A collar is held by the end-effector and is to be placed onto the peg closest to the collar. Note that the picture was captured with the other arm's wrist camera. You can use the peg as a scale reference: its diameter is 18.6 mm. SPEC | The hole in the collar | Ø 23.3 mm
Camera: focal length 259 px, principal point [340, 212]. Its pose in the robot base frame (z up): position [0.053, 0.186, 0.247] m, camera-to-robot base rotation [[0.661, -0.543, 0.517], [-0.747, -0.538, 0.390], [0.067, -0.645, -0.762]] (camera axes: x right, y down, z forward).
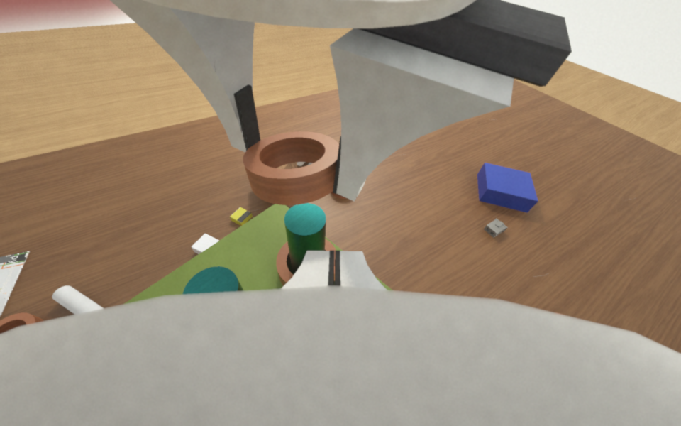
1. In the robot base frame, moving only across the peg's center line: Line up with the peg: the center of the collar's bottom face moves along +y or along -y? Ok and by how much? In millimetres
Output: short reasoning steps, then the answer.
Move right ≈ 2.3 mm, along [0.77, -0.64, 0.00]
Move farther from the camera ≈ -1.5 mm, along [0.64, 0.77, 0.00]
y: 2.3 × -0.64 + -1.5 × 0.77 = -2.6 mm
So: -y, 2.6 mm
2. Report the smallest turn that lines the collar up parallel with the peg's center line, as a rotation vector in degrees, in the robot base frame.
[10, -3, 0]
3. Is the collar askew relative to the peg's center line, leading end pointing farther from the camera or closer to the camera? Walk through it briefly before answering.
Leading end at [296, 177]
10 mm back along its center line: [292, 153]
If it were straight, that would be at [295, 156]
The difference has a component of 2.9 px farther from the camera
At about 1.75 px/mm, that's 2.9 / 1.75 = 1.7 mm
Its tail end leans asin(1.7 / 10) = 10° that way, so its leading end points closer to the camera
So: closer
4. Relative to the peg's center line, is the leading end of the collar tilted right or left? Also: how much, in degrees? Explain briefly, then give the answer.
Leading end at [296, 177]
10 mm back along its center line: [292, 153]
If it were straight, that would be at [295, 156]
The difference has a component of 2.2 px left
At about 2.86 px/mm, that's 2.2 / 2.86 = 0.8 mm
Its tail end leans asin(0.8 / 10) = 5° that way, so its leading end points right
So: right, 5°
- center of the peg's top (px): [305, 218]
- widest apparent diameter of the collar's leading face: 91 px
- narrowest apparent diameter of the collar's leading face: 49 px
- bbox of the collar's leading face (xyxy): [251, 155, 341, 205]
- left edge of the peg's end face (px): [284, 219]
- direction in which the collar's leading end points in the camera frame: [0.03, 0.75, 0.66]
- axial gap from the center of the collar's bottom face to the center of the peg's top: 23.2 mm
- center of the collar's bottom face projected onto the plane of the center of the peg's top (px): [300, 216]
